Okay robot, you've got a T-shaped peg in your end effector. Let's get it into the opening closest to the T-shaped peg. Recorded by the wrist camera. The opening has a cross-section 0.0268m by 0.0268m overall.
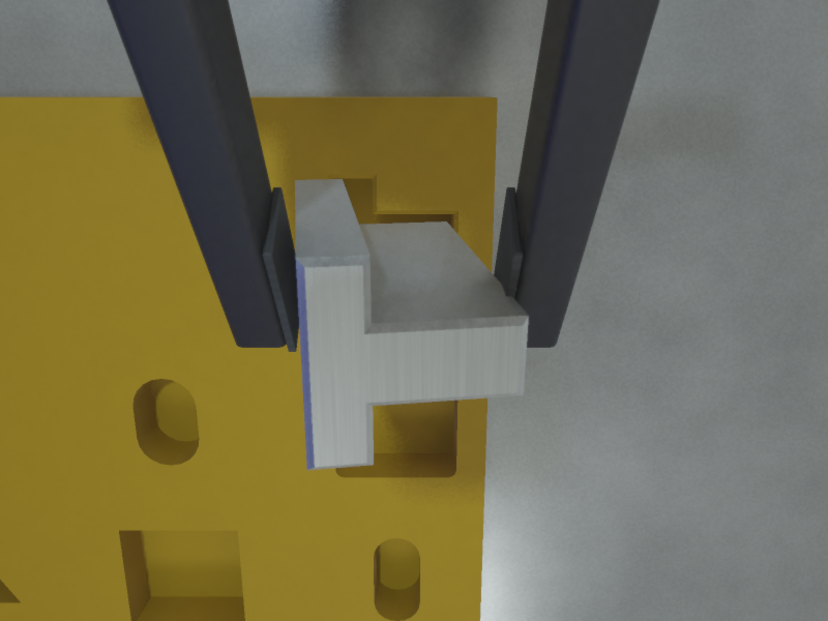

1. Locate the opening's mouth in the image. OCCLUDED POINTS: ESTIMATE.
(394, 239)
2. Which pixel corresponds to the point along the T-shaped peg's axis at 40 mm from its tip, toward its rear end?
(405, 334)
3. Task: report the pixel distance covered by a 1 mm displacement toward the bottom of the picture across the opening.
4.4
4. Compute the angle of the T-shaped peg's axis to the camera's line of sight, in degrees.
16.3 degrees
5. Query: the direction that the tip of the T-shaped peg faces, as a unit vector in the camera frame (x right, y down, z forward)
[-0.15, -0.34, 0.93]
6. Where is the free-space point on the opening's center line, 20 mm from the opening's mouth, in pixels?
(391, 259)
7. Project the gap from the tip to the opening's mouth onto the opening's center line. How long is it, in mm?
Can't tell exactly when looking along the axis: probably 25 to 42 mm. A look from the side would settle it.
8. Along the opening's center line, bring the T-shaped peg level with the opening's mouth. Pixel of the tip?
(381, 217)
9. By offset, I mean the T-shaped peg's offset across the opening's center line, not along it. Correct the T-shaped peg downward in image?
Yes
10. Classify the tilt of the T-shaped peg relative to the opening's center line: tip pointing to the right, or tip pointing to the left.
Left
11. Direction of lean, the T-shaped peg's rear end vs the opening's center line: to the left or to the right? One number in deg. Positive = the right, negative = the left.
8.9
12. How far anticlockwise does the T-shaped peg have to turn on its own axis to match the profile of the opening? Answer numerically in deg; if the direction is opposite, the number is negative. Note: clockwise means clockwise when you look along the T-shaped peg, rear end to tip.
0.0
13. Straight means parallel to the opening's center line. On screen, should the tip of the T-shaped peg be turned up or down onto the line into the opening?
down
